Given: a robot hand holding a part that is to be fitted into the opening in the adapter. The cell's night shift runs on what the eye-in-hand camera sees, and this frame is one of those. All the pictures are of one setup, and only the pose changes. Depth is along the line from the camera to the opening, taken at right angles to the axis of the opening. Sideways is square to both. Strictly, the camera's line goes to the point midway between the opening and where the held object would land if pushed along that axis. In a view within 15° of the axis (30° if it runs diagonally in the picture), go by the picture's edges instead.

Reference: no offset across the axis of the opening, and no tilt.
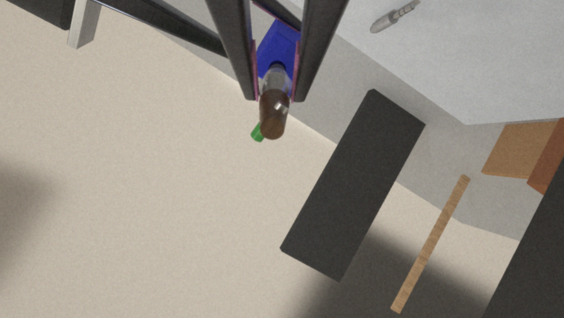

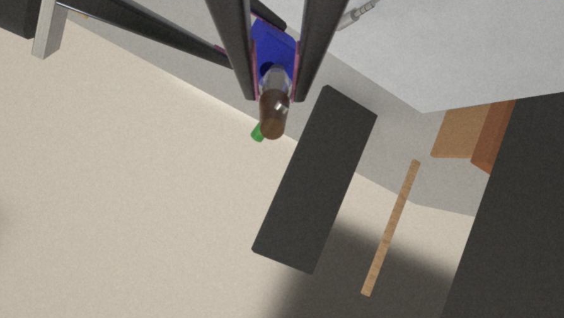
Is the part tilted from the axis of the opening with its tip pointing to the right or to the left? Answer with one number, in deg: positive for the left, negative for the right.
-8
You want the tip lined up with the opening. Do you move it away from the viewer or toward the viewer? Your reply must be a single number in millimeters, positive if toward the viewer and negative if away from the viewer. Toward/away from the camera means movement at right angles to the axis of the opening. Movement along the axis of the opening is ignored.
1.5
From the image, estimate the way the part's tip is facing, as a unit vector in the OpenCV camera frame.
[0.06, -0.56, 0.83]

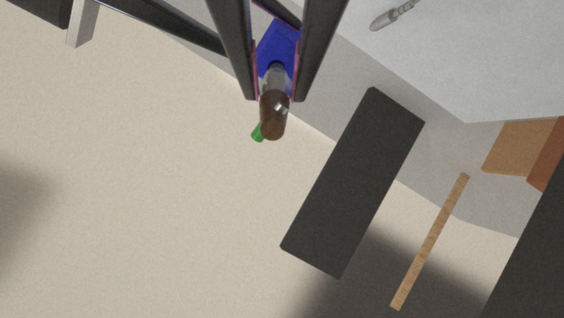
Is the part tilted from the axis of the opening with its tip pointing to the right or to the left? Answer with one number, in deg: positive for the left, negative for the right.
0
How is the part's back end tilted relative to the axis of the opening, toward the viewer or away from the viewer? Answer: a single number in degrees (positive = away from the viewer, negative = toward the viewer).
0
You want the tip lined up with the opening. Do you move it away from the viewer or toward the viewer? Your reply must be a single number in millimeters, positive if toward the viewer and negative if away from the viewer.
-0.1
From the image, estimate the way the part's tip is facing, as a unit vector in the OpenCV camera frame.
[0.06, -0.57, 0.82]

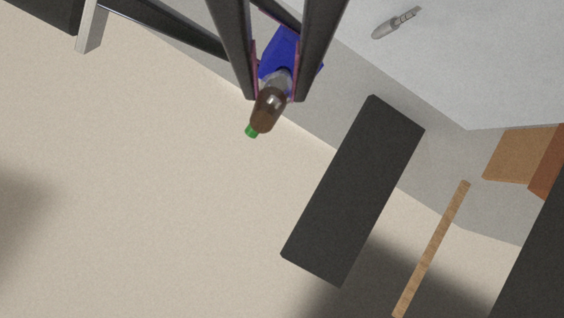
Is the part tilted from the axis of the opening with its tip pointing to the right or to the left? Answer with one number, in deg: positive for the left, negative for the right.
-7
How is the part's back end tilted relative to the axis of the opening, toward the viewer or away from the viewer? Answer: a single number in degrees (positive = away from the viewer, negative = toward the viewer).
-4
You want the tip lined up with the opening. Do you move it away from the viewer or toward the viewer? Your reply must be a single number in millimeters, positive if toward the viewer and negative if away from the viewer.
-0.1
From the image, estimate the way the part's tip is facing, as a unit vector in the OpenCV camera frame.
[0.18, -0.48, 0.86]

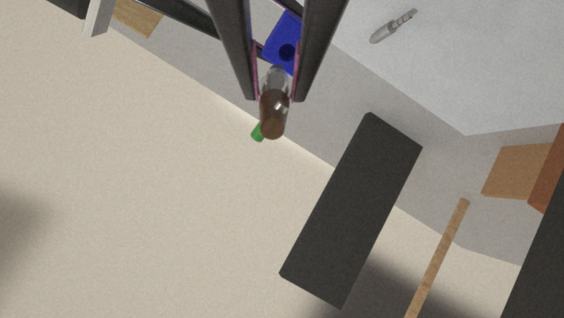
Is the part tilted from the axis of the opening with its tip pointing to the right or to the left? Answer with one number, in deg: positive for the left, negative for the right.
0
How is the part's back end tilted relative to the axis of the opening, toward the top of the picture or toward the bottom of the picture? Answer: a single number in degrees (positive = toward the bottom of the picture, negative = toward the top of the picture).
5
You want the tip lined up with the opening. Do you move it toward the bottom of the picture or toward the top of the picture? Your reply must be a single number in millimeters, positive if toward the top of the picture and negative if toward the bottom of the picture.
6.7
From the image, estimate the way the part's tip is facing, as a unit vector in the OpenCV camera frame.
[0.06, -0.56, 0.83]

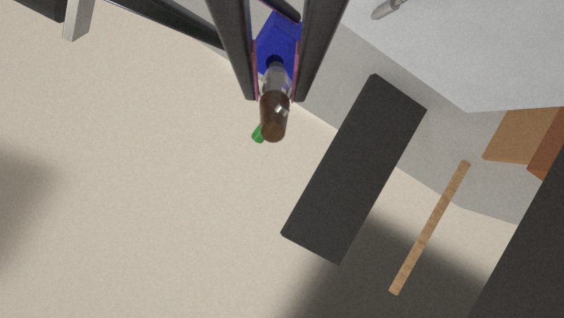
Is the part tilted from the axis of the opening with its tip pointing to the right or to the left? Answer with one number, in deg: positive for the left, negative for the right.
1
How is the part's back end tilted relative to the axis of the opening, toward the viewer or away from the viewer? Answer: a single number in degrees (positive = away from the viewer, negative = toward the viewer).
0
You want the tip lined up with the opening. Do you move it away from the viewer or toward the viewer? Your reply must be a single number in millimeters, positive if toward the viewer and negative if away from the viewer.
1.4
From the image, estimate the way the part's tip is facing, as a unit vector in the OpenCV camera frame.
[0.05, -0.59, 0.80]

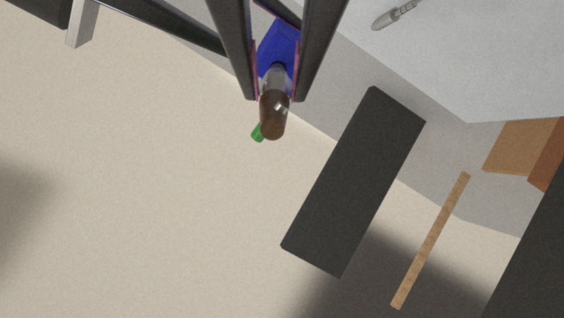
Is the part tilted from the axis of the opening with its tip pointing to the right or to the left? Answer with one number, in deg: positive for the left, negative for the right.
0
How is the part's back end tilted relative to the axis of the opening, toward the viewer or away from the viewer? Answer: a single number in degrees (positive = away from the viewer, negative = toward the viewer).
0
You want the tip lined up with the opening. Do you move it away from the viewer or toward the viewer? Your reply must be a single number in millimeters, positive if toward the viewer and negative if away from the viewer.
0.3
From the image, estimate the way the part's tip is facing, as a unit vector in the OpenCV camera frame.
[0.06, -0.57, 0.82]

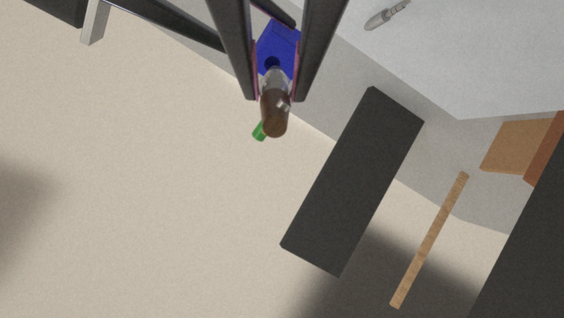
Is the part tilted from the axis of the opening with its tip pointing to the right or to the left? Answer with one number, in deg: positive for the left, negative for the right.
1
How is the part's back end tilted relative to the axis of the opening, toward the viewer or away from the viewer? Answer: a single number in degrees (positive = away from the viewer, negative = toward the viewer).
-2
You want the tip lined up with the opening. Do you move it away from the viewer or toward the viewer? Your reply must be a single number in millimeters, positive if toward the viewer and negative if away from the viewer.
-2.0
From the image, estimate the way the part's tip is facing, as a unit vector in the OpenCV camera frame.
[0.03, -0.54, 0.84]
